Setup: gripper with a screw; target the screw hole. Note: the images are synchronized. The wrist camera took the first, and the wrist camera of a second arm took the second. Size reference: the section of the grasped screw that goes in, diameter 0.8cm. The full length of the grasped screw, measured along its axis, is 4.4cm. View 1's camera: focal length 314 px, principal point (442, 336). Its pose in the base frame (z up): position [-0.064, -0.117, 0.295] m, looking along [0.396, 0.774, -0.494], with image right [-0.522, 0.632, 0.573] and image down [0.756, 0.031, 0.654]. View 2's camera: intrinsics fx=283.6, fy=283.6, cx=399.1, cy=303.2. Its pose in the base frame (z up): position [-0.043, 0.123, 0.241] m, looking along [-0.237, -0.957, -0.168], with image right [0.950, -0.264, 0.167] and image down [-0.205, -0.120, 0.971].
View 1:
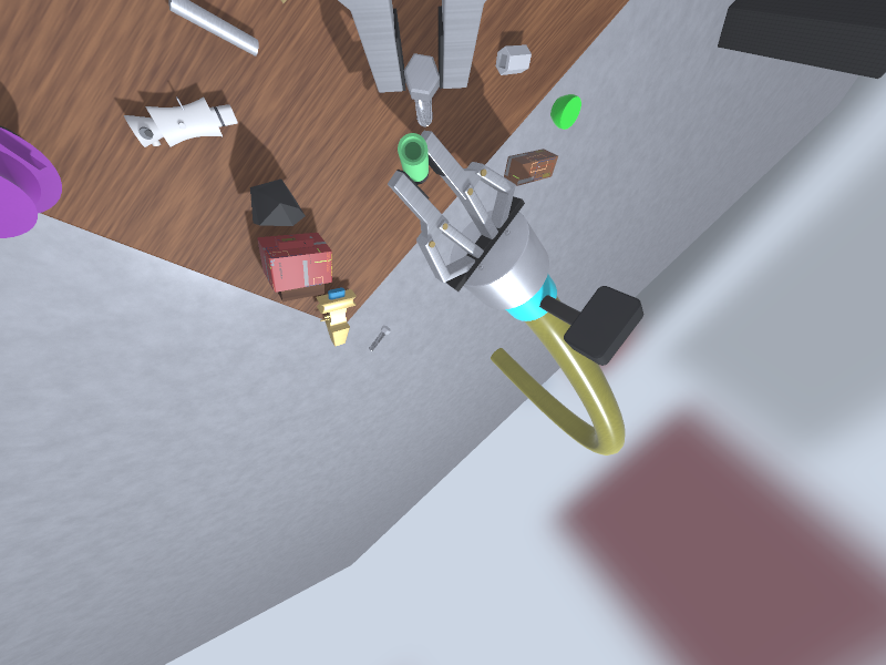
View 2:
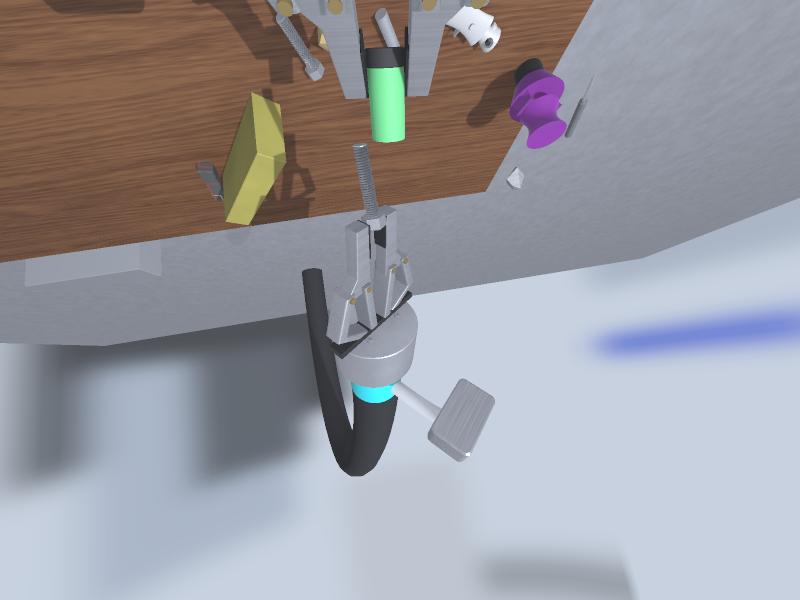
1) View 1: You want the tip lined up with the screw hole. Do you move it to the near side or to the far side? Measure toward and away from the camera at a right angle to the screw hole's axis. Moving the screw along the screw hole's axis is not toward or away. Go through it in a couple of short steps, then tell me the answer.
View 1: tip at (424, 118), screw hole at (412, 149)
View 2: tip at (359, 144), screw hole at (388, 138)
Let g be the gap along the axis, d the offset away from view 1's camera, and s the offset to the right in view 1
s ≈ 8.1 mm
In view 1 it looks 12.7 mm out along the axis: 0.37 g + 0.93 d - 0.05 s = 12.7
In view 2 it looks 2.3 mm out along the axis: 0.98 g - 0.15 d + 0.16 s = 2.3
Solving: g = 3.0 mm, d = 12.9 mm
Final answer: Near side

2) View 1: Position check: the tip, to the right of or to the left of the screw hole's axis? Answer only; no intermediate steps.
Right

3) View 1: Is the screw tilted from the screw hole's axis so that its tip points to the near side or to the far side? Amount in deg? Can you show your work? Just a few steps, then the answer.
If it were straight, the screw would be seen about 26° from end-on
It's seen about 19° from end-on
Its rear end leans 26 - 19 = 7° to the near side, so its tip points to the far side
Final answer: 7° to the far side

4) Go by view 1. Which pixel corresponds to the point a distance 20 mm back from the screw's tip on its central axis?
(423, 101)

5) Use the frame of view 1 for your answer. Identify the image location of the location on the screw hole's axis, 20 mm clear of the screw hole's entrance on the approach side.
(409, 131)

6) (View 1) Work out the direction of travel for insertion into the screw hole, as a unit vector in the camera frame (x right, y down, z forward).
[-0.02, -0.16, 0.99]

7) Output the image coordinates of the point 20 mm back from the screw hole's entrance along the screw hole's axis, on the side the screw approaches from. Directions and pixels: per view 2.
(390, 179)

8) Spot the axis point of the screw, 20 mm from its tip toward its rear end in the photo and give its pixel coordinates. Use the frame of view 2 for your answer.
(367, 185)

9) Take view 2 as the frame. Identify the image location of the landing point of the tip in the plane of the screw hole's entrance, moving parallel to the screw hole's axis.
(358, 137)

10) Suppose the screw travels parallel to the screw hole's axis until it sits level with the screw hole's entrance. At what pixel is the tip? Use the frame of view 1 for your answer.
(424, 121)
